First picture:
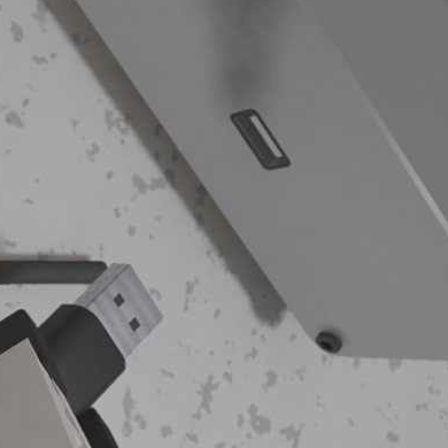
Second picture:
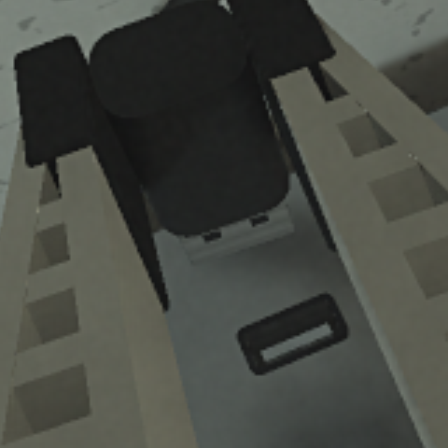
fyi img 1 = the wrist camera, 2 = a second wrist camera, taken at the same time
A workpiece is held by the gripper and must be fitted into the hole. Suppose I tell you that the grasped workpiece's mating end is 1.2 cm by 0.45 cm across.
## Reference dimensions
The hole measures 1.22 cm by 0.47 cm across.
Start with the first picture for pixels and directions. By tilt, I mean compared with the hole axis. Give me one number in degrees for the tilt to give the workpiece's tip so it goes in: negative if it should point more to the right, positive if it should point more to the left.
+3.4°
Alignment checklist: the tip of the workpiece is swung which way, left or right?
right
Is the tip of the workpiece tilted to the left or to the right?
The tip is tilted to the right.
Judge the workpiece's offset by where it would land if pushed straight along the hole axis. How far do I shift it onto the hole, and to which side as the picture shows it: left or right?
1 mm to the left
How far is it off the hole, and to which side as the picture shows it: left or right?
1 mm to the right
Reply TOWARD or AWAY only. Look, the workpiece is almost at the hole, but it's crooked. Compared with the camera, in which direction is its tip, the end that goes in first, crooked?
TOWARD
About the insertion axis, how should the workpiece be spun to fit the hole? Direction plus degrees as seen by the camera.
CCW 3.8°
